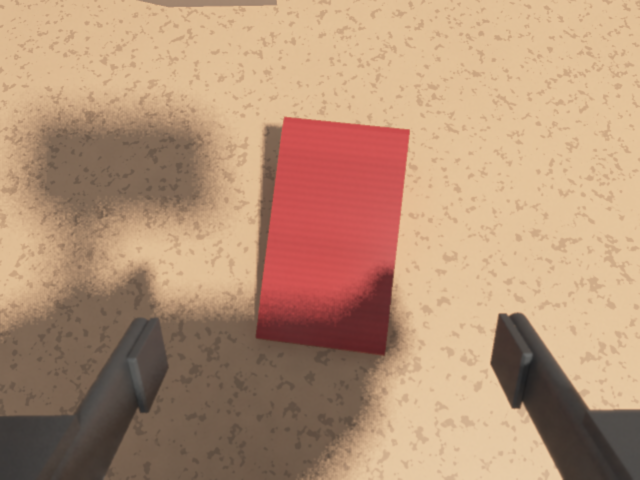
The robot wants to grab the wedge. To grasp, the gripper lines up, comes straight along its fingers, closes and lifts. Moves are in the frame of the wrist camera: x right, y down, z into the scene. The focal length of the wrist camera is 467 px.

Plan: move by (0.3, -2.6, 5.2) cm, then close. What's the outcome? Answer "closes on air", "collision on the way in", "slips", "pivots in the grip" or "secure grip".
secure grip
